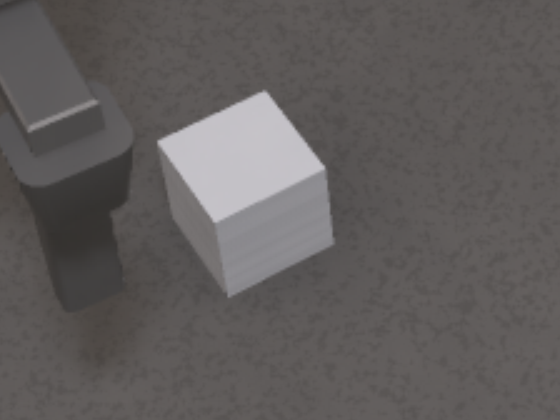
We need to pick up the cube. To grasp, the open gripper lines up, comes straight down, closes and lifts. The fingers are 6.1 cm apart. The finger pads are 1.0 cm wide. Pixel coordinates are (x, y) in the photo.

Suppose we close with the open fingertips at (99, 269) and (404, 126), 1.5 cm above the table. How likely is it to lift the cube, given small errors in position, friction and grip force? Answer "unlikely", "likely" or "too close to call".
likely
